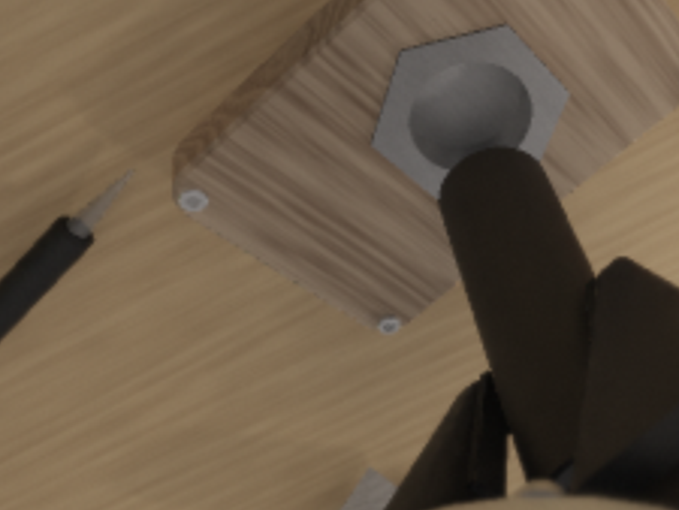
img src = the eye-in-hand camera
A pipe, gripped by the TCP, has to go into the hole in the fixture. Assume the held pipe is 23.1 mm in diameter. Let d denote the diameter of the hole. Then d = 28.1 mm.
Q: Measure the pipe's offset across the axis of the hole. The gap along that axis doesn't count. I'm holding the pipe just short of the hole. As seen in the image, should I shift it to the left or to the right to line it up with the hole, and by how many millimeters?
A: To the right, 1.8 mm
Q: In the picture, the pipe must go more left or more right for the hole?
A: More right
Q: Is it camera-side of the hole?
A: No.
